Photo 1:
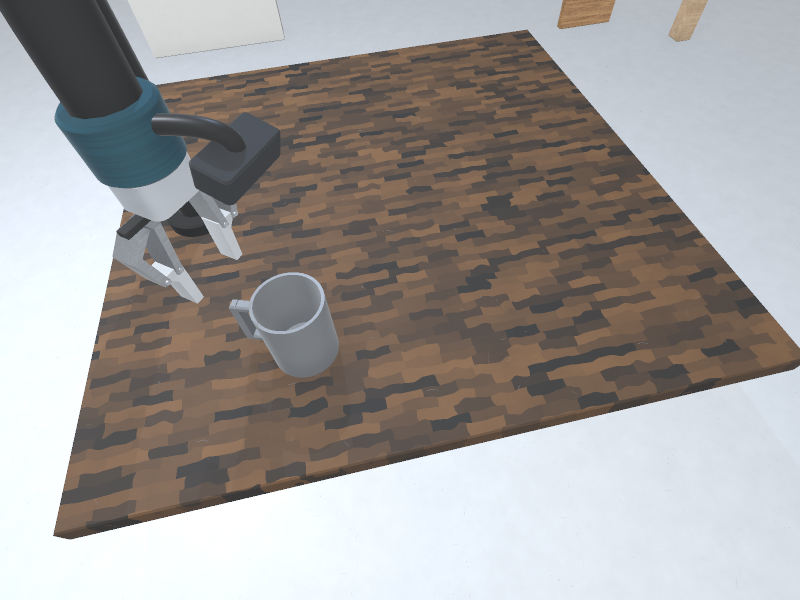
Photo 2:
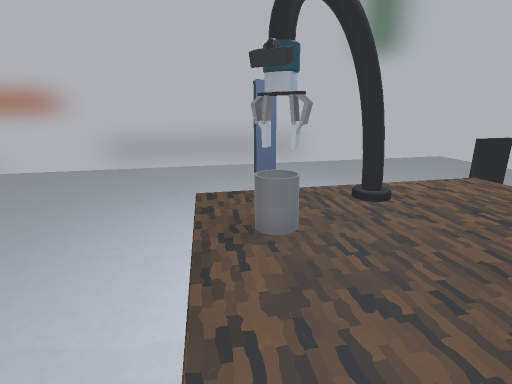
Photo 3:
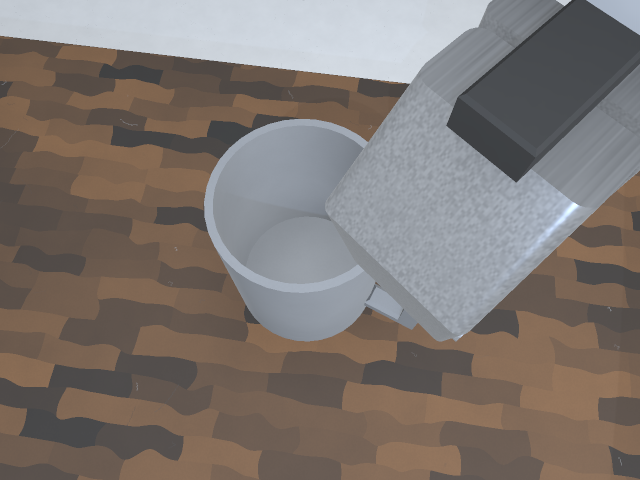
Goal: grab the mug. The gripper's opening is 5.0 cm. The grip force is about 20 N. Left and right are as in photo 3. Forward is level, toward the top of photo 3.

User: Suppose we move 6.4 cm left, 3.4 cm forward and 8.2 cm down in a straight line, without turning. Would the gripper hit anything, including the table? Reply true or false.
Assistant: true
